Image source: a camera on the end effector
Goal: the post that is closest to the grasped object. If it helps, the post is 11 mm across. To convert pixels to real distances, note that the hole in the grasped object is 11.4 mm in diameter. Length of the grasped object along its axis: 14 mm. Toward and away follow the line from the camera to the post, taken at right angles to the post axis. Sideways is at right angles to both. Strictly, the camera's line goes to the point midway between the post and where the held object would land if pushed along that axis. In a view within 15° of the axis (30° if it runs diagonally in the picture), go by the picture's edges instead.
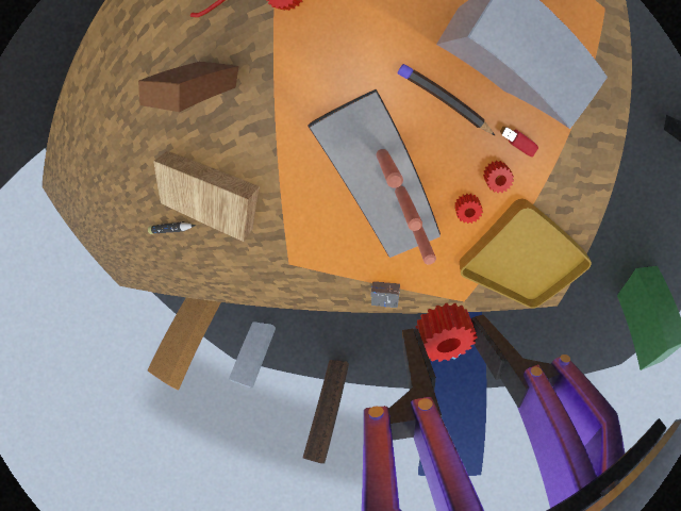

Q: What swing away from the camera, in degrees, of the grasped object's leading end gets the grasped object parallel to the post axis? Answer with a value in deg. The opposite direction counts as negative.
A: -7

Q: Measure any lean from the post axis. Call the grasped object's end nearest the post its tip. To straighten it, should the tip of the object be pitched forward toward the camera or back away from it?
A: The tip should be pitched forward toward the camera.

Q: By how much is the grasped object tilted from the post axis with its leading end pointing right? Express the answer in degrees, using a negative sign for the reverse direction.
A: 0

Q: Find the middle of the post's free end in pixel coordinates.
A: (415, 225)

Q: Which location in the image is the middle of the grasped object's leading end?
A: (442, 322)

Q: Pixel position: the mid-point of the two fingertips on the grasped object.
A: (444, 332)

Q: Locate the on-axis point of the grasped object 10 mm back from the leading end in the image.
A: (447, 338)

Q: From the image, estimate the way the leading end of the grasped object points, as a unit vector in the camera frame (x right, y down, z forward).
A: [0.07, -0.56, 0.82]

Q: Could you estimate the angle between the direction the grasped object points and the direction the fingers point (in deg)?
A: 16

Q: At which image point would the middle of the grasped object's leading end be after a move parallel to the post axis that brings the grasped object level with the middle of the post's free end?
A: (409, 226)
